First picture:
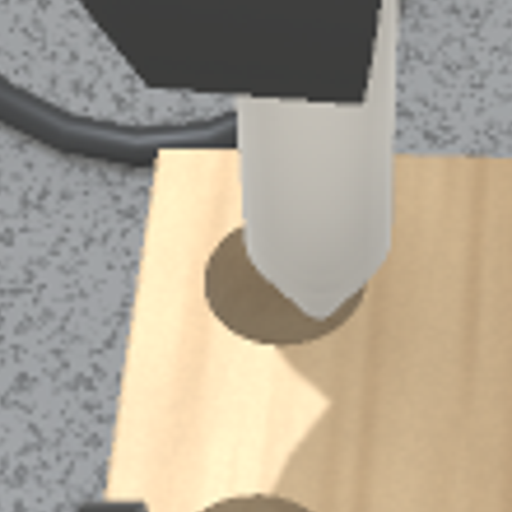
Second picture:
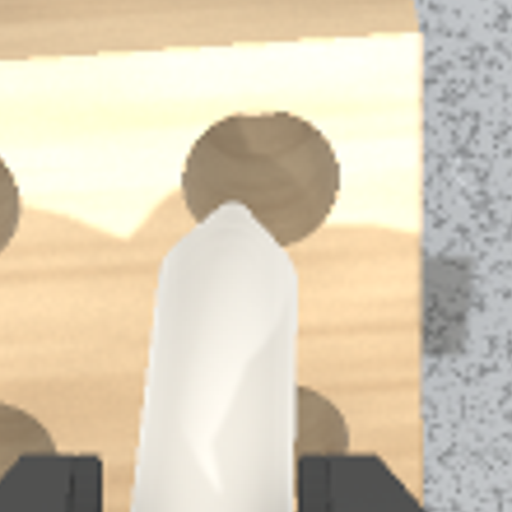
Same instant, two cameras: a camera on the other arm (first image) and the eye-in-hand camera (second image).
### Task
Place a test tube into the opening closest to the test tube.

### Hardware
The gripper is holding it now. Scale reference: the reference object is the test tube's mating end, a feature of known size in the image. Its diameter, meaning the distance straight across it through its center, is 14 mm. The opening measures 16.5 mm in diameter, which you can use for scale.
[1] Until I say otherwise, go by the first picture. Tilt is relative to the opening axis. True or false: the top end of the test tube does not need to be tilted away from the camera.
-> False

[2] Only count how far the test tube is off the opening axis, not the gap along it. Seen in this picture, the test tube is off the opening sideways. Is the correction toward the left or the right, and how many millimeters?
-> Toward the left, 3.1 mm

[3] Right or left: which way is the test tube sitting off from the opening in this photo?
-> right

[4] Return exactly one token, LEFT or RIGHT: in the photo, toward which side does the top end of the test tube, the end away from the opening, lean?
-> RIGHT

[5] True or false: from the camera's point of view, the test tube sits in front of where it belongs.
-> True
